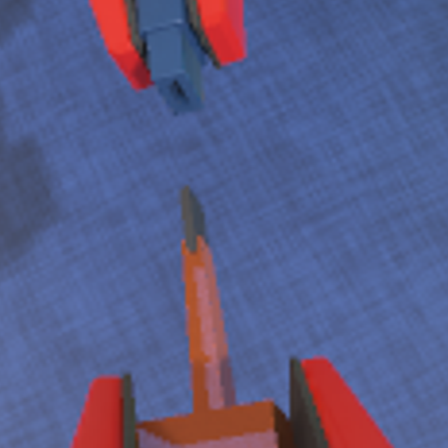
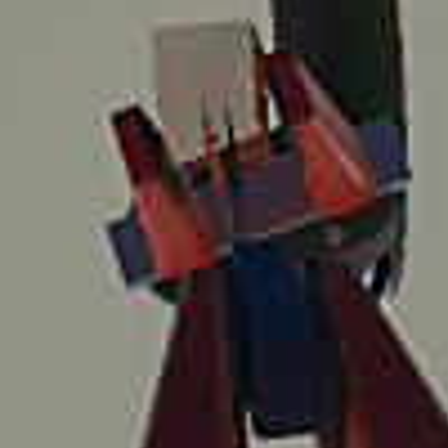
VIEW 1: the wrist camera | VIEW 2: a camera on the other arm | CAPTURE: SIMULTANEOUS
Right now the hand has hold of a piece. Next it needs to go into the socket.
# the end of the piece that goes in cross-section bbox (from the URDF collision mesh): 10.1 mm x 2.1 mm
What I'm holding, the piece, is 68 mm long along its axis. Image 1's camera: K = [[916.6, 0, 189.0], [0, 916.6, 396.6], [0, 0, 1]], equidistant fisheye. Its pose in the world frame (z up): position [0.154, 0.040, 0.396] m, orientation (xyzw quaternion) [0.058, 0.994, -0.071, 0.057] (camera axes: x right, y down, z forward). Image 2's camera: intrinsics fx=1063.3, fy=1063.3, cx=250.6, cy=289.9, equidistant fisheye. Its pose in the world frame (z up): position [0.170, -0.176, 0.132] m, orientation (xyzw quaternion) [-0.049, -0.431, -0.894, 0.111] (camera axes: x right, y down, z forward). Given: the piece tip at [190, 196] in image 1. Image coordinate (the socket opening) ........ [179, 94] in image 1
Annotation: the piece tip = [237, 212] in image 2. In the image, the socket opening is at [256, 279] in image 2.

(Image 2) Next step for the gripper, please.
It's lined up and straight, so slide it straight in.
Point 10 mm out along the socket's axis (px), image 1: [183, 138]
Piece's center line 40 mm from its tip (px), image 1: [216, 406]
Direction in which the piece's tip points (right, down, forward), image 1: [-0.11, -0.97, 0.24]
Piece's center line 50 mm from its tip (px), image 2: [211, 103]
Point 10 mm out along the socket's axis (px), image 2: [247, 247]
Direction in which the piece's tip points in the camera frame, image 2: [0.13, 0.54, -0.83]
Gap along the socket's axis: 22.6 mm
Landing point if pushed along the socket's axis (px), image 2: [256, 279]
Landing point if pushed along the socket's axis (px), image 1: [179, 94]
